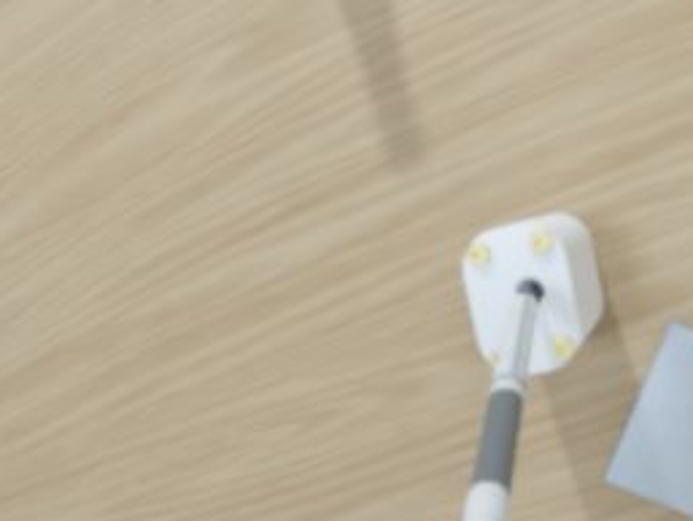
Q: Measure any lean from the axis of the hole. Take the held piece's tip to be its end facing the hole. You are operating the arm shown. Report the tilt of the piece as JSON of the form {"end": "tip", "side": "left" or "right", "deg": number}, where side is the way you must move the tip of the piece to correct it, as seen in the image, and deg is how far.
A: {"end": "tip", "side": "right", "deg": 6}
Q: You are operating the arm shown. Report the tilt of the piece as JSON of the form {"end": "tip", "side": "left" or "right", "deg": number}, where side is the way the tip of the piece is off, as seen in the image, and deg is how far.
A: {"end": "tip", "side": "left", "deg": 6}
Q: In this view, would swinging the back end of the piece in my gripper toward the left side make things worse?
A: No
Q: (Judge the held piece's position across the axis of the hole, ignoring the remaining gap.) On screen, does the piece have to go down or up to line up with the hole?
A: Down
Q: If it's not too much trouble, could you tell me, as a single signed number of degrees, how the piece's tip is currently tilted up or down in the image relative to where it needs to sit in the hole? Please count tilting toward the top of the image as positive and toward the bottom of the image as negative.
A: +16°
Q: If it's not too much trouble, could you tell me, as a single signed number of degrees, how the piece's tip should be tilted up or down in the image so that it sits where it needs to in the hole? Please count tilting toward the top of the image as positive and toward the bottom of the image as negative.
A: -16°
